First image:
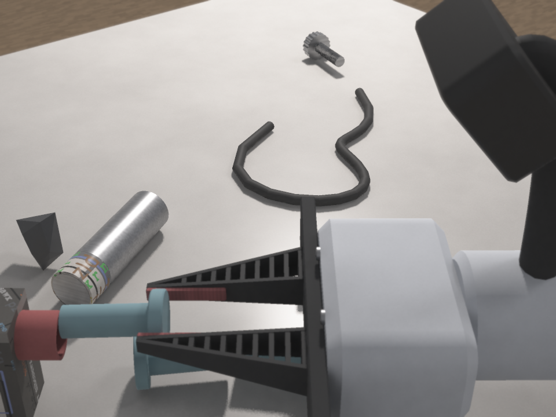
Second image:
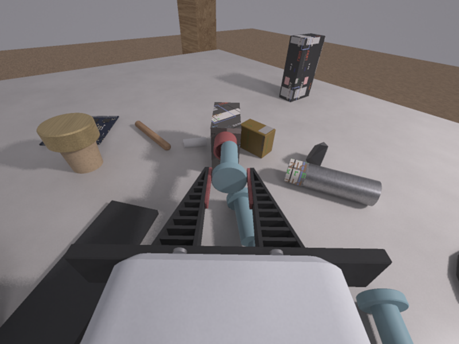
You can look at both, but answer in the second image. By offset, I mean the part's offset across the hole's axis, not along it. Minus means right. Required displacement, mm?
3 mm

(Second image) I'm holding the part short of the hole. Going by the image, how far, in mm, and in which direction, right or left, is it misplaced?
3 mm, right

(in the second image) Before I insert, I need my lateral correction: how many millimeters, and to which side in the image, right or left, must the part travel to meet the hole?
3 mm, left

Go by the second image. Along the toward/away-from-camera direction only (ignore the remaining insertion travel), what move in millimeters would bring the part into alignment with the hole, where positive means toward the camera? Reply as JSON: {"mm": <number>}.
{"mm": -4}

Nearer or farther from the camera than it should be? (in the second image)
nearer

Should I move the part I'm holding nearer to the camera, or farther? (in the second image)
I should move it farther.

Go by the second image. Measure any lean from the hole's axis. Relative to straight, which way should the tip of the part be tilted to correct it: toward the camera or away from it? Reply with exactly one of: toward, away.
toward

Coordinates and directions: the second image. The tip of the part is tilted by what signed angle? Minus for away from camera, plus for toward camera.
-2°

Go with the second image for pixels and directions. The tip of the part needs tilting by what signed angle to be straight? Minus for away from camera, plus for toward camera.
+2°
